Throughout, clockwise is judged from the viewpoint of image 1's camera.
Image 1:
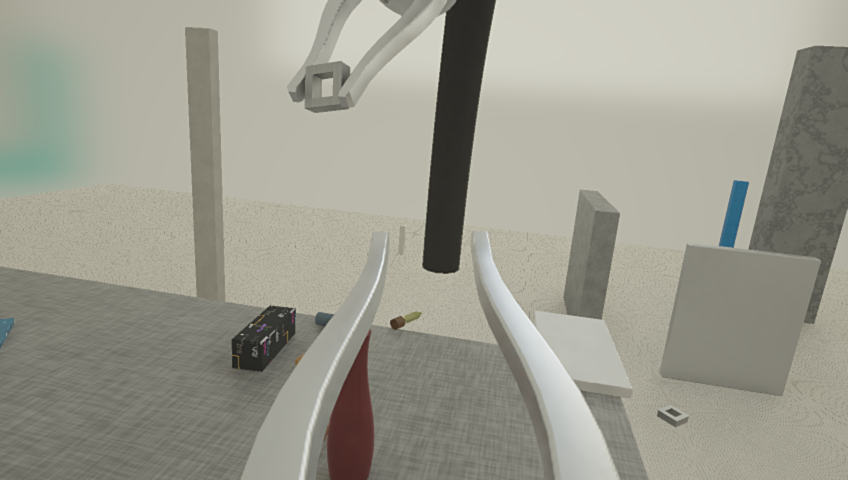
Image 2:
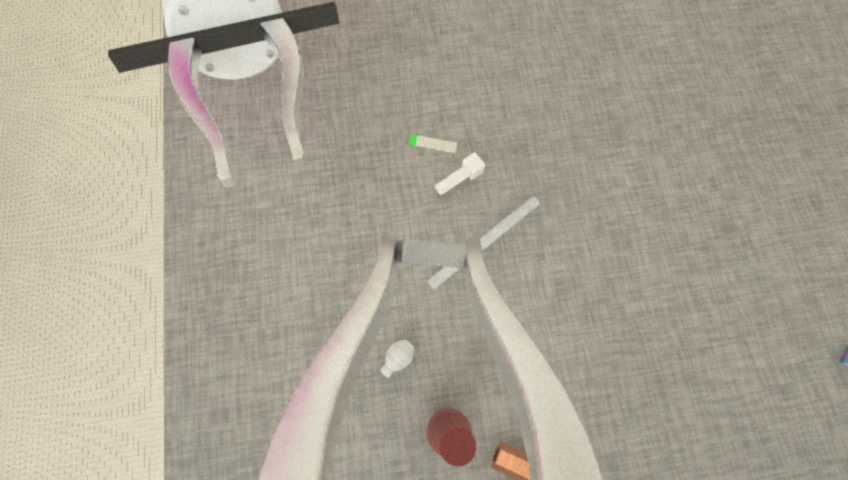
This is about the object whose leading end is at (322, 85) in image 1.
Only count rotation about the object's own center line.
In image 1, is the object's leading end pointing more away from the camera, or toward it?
toward

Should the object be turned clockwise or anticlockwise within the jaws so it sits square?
clockwise

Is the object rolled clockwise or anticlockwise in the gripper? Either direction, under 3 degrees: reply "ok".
anticlockwise
